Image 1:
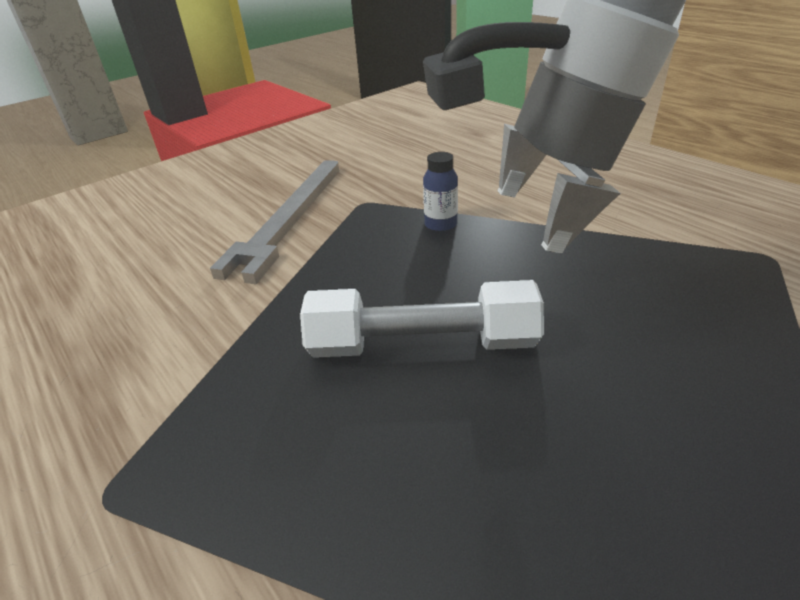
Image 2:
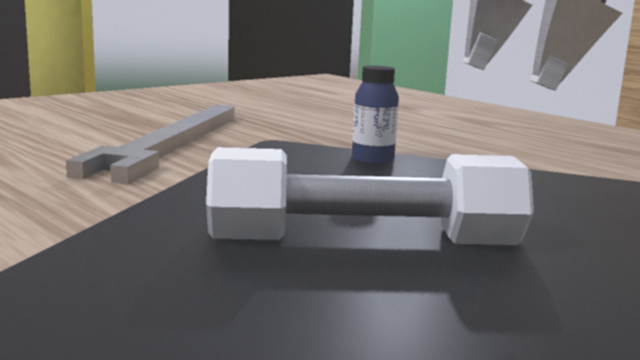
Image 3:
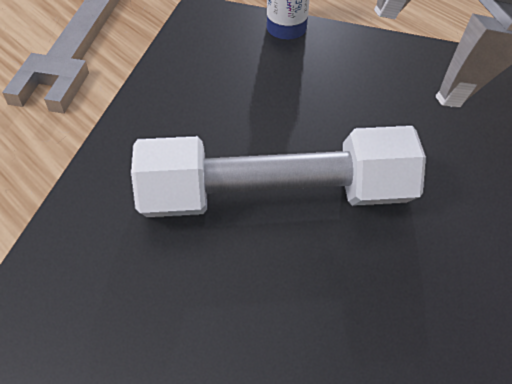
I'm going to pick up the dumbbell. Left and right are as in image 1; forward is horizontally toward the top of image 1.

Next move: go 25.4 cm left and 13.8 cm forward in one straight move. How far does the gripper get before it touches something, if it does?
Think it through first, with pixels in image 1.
Path of the gripper's tip: (527, 219) to (245, 163)
Height above the table: 9.7 cm to 9.7 cm
Nothing is in the way.
Answer: All the way
